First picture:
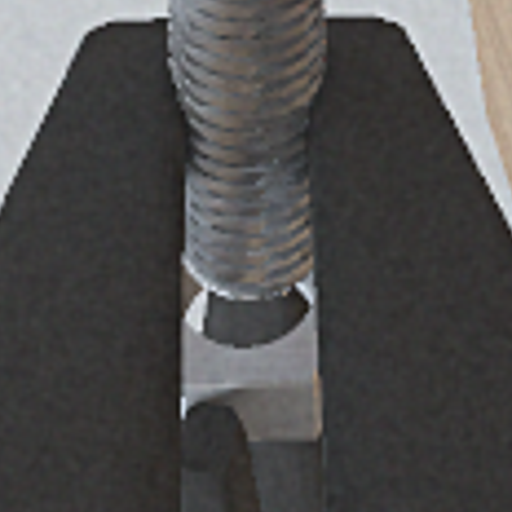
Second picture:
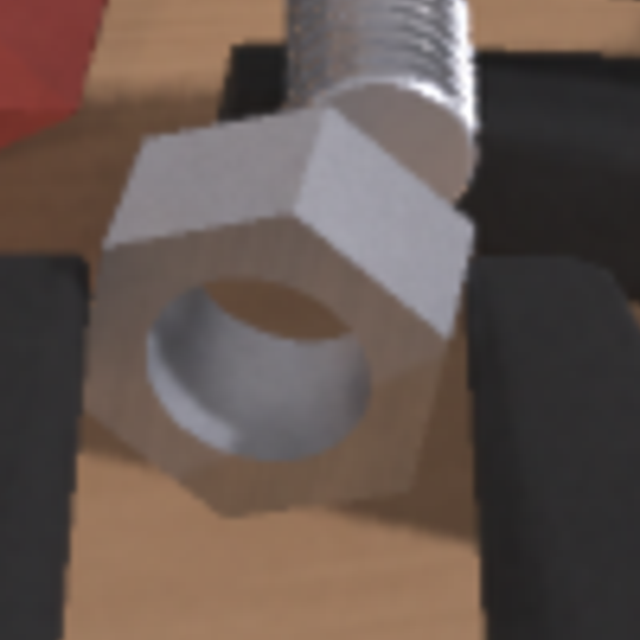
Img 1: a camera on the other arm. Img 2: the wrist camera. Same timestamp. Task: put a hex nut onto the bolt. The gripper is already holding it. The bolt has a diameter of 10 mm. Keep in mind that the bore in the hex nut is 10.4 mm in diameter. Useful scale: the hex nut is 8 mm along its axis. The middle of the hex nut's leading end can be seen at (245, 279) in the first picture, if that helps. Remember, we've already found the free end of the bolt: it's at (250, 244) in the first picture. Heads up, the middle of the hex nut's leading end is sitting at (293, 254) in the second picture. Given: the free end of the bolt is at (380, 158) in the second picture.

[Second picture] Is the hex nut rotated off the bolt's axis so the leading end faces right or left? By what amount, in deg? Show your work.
Leading end at (293, 254)
10 mm back along its center line: (251, 392)
If it were straight, that would be at (293, 394)
The difference has a component of 41.9 px left
At about 22.26 px/mm, that's 41.9 / 22.26 = 1.9 mm
Its tail end leans asin(1.9 / 10) = 11° that way, so its leading end points right
Answer: right, 11°
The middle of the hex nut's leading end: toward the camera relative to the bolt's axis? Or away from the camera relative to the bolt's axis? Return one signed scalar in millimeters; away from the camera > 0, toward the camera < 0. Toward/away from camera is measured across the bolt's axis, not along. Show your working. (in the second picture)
The second picture: leading end at (293, 254), bolt at (380, 158)
The first picture: leading end at (245, 279), bolt at (250, 244)
Let g be the gap along the axis, d the offset away from the second picture's camera, and s the offset to the right in the second picture
s ≈ -4.3 mm
In the second picture it looks 4.4 mm out along the axis: 0.59 g + 0.8 d + 0.02 s = 4.4
In the first picture it looks -0.4 mm across the axis (right is positive): 0.98 d - 0.19 s = -0.4
Solving: g = 9.3 mm, d = -1.2 mm
Answer: -1.2
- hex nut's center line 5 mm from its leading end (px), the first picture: (248, 313)
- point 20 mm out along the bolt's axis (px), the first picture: (253, 426)
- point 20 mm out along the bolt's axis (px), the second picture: (389, 427)
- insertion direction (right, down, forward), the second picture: [-0.02, -0.44, 0.90]
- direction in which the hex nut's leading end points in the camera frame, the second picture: [0.17, -0.44, 0.88]
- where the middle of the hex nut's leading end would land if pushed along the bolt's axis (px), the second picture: (294, 138)
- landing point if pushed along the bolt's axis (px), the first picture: (243, 192)
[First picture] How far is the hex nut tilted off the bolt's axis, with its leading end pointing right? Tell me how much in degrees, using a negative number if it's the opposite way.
-2
